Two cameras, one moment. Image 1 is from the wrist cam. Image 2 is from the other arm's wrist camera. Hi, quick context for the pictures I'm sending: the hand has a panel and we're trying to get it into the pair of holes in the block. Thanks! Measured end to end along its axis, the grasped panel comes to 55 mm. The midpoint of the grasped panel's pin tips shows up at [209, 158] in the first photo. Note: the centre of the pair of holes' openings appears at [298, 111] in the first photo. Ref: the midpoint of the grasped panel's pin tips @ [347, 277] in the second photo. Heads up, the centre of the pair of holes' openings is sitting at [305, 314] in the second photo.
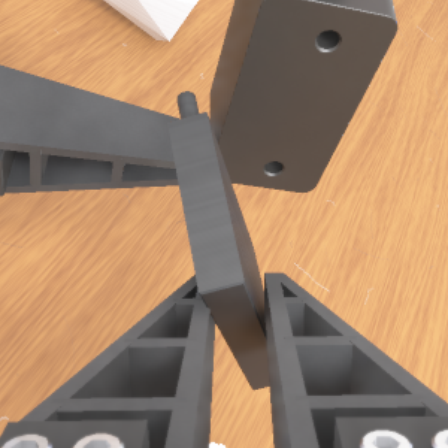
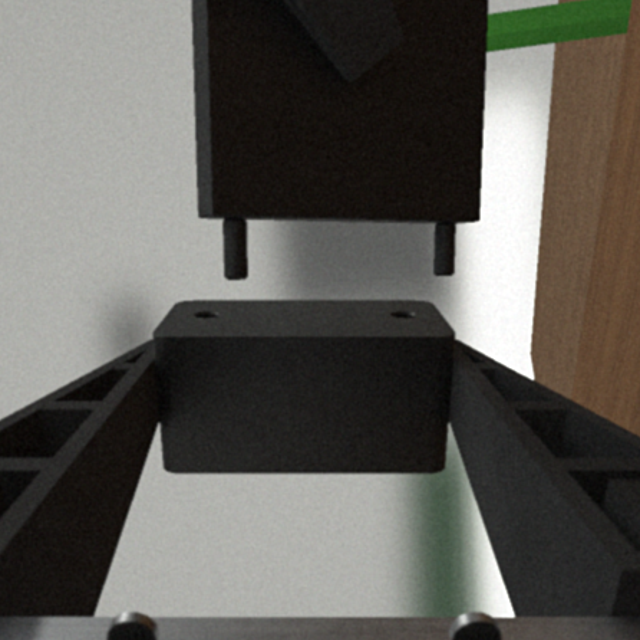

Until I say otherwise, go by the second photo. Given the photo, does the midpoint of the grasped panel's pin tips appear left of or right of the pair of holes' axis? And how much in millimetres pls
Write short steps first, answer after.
Leading end at [347, 277], pair of holes at [305, 314]
Gap along the axis ≈ 13.5 mm
Pushed straight in, it lands at [346, 342]
Its miss has a component of 41.1 px right
Scale that way ≈ 4.47 px/mm
Offset = 41.1 / 4.47 = 9.2 mm
Answer: 9.2 mm right
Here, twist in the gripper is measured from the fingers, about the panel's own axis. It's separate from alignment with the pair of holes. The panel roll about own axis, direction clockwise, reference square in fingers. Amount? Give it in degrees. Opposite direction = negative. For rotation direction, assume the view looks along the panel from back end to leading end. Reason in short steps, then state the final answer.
Across its leading end, its midline runs from [225, 280] to [452, 275]
Square in the fingers, that would run from [219, 279] to [464, 276]
So it's rolled about 11° counterclockwise
Answer: -11
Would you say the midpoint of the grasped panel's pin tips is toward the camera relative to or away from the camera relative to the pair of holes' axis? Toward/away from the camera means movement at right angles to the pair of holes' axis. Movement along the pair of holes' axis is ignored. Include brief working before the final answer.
The second photo: leading end at [347, 277], pair of holes at [305, 314]
The first photo: leading end at [209, 158], pair of holes at [298, 111]
Let g be the gap along the axis, d the offset away from the second photo's camera, and s the offset to the right in the second photo
s ≈ 9.2 mm
In the second photo it looks 7.4 mm out along the axis: 0.97 g + 0.25 d - 0.01 s = 7.4
In the first photo it looks -24.4 mm across the axis (right is positive): 0.92 d - 0.4 s = -24.4
Solving: g = 13.5 mm, d = -22.5 mm
Answer: Toward
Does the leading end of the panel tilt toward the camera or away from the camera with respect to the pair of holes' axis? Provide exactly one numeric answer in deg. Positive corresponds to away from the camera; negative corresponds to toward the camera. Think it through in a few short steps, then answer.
If it were straight, the panel would be seen about 79° from end-on
It's seen about 88° from end-on
Its back end leans 88 - 79 = 9° away from the camera, so its leading end points toward the camera
Answer: -9
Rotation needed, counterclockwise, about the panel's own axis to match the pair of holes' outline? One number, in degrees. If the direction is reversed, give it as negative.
-25
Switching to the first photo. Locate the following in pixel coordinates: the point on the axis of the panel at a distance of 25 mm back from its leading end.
[225, 236]
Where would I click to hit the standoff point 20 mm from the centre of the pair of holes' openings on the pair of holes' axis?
[303, 168]
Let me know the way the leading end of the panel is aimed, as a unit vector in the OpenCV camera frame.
[-0.19, -0.87, 0.47]
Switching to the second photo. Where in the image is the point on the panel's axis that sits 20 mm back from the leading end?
[348, 174]
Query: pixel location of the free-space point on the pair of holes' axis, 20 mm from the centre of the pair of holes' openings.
[305, 230]
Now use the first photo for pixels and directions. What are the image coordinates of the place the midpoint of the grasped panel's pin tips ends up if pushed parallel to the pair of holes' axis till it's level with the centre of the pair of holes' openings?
[209, 120]
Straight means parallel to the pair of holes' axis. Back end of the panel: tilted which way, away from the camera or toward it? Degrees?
Away from the camera, 3°
